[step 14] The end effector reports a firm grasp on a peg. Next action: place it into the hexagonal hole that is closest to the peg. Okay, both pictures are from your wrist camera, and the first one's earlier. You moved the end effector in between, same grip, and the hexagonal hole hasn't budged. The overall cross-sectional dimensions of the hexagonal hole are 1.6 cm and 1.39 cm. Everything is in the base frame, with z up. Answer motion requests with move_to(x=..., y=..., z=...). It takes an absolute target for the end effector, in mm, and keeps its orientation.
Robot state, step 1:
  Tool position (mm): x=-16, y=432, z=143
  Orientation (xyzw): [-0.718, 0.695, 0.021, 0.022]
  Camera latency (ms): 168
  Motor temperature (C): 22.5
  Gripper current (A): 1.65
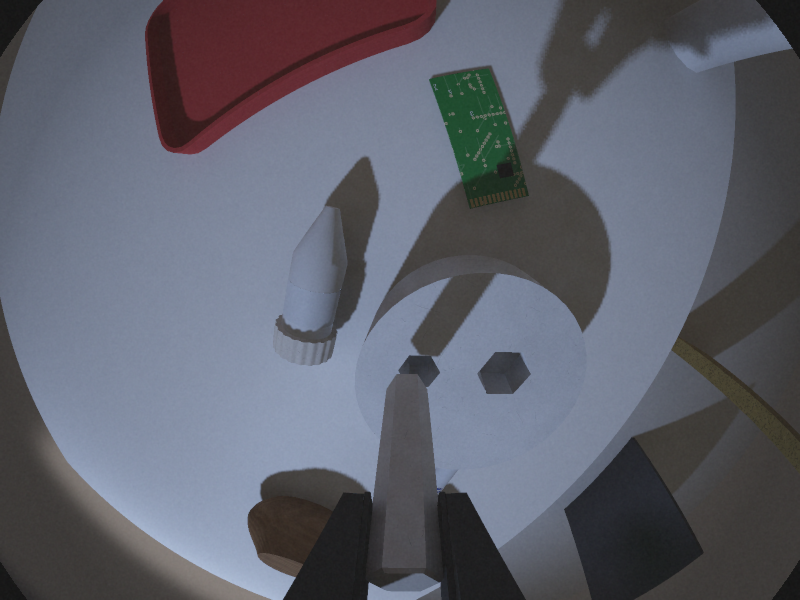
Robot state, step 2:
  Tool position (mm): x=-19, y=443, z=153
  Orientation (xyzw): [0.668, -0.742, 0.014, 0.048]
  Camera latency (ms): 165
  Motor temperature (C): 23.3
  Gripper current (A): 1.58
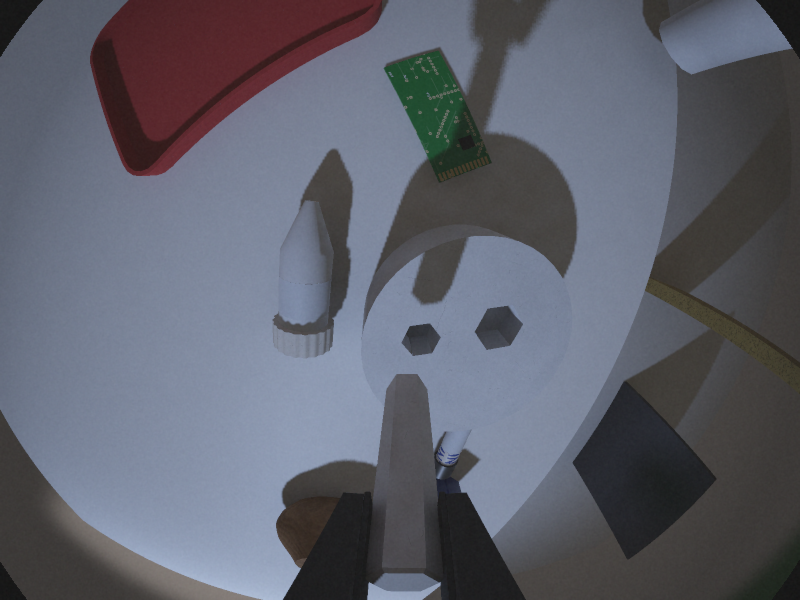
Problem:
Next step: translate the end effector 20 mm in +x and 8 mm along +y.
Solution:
move_to(x=1, y=451, z=153)
